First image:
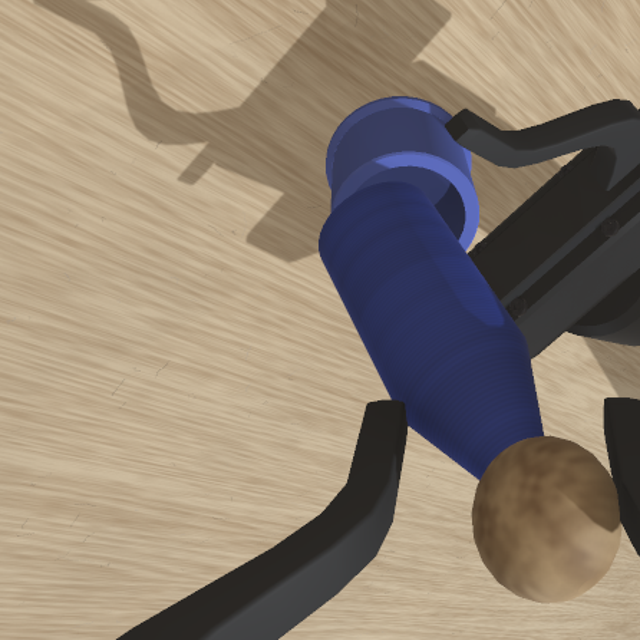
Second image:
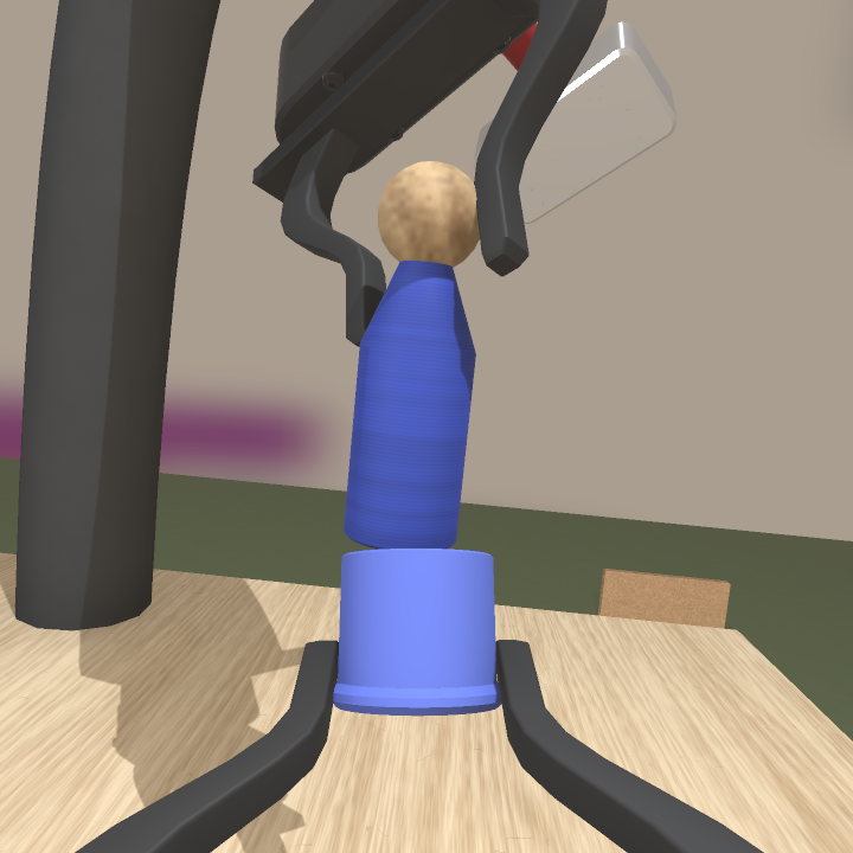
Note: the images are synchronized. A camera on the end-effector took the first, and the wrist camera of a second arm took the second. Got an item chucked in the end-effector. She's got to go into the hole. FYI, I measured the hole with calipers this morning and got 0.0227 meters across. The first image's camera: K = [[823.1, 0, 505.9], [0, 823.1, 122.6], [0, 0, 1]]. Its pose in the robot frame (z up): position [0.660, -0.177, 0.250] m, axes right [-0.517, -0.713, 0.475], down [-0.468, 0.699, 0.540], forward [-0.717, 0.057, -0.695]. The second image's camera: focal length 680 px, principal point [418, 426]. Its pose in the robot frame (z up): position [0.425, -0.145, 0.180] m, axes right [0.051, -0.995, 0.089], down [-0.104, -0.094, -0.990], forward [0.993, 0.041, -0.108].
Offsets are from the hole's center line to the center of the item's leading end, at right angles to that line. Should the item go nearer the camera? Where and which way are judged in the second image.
Yes
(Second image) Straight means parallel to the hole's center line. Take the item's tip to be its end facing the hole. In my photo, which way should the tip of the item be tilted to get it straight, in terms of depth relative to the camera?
Toward the camera
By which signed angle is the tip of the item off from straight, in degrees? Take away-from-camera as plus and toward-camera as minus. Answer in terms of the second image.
+22.6°
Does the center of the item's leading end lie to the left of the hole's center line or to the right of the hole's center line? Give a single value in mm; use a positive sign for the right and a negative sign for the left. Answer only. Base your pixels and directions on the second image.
-3
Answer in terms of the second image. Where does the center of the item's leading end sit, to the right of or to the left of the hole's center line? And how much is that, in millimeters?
3 mm left
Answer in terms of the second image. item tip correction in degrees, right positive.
5.2
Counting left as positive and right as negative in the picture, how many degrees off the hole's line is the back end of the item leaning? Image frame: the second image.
-5.2°
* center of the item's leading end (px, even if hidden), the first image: [376, 228]
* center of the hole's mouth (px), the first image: [406, 219]
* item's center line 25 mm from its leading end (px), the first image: [433, 324]
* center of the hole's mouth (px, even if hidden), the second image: [417, 556]
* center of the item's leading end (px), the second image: [399, 536]
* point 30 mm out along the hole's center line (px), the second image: [417, 404]
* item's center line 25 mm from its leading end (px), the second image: [412, 409]
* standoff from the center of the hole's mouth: 4 mm
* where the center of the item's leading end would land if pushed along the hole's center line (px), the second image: [399, 558]
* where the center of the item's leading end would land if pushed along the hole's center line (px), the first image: [375, 217]
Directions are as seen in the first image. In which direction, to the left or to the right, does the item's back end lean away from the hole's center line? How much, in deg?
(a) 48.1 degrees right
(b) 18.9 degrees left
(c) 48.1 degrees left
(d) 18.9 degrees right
d
